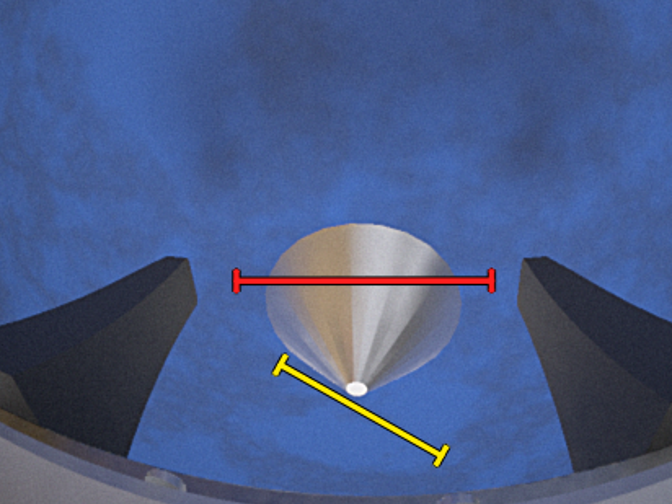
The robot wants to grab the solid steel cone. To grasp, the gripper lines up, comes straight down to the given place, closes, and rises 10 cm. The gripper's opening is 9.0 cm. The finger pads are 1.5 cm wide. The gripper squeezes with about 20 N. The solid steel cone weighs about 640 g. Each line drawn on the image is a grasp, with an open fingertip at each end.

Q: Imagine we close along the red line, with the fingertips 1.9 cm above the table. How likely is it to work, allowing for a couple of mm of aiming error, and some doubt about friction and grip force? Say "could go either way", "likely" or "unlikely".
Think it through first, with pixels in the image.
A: Open fingertips: (236, 280) and (491, 280)
Way in: clear.
The fingers overlap it by 0.9 cm from their tips.
They meet a corner or a slope.
That's too steep for friction to hold.
Answer: unlikely
